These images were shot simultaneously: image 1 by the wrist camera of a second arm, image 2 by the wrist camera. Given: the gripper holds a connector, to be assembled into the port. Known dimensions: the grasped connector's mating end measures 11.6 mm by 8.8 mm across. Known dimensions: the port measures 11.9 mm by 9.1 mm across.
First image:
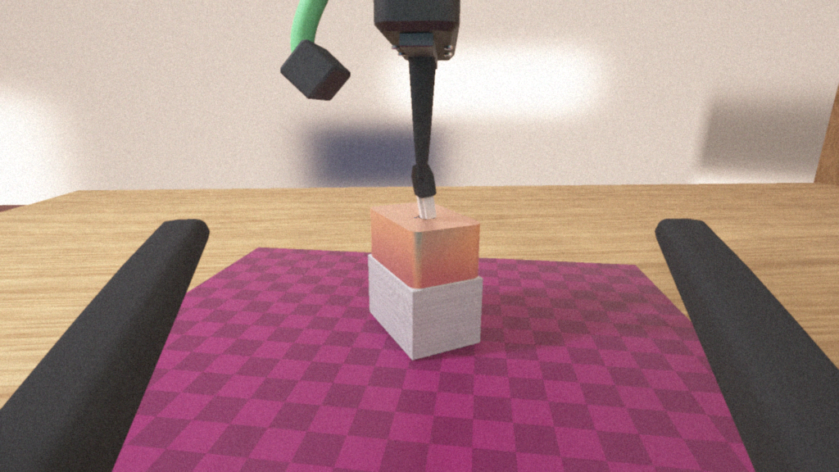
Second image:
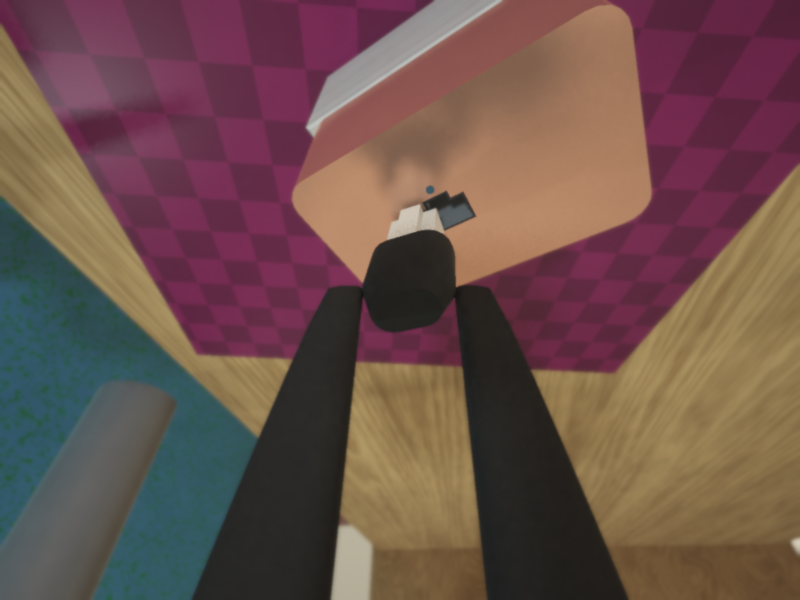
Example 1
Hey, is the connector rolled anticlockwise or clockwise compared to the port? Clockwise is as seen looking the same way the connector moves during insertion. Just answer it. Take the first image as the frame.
clockwise

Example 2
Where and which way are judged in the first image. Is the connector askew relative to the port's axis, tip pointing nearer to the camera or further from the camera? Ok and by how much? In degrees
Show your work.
If it were straight, the connector would be seen about 76° from end-on
It's seen about 72° from end-on
Its rear end leans 76 - 72 = 4° nearer to the camera, so its tip points further from the camera
=> 4° further

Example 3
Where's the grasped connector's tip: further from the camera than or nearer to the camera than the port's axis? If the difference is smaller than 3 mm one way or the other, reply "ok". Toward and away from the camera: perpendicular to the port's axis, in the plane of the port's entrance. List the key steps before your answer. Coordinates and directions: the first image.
The first image: tip at (429, 216), port at (426, 216)
The second image: tip at (418, 226), port at (445, 215)
Let g be the gap along the axis, d the offset away from the first image's camera, and s the offset to the right in the first image
s ≈ 1.5 mm
In the first image it looks 0.3 mm out along the axis: 0.97 g + 0.24 d = 0.3
In the second image it looks -7.0 mm across the axis (right is positive): 0.99 d - 0.13 s = -7.0
Solving: g = 2.0 mm, d = -6.9 mm
=> nearer

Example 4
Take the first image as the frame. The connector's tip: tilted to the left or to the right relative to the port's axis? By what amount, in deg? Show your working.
Tip at (429, 216)
20 mm back along its center line: (424, 186)
If it were straight, that would be at (429, 185)
The difference has a component of 5.2 px to the left
At about 1.57 px/mm, that's 5.2 / 1.57 = 3.3 mm
Its rear end leans asin(3.3 / 20) = 9° that way, so its tip points to the right
=> 9° right

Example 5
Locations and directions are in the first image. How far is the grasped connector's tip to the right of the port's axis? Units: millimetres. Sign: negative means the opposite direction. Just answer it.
1.5

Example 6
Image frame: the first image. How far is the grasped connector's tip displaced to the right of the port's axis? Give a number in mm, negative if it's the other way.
1.5
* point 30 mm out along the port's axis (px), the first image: (427, 171)
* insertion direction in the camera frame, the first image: [-0.01, 0.96, 0.28]
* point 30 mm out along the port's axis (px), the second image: (455, 304)
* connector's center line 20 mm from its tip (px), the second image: (411, 270)
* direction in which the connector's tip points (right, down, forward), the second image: [0.11, -0.61, 0.78]
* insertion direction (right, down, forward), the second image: [0.02, -0.73, 0.68]
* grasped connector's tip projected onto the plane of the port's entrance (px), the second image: (418, 221)
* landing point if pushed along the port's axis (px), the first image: (429, 219)
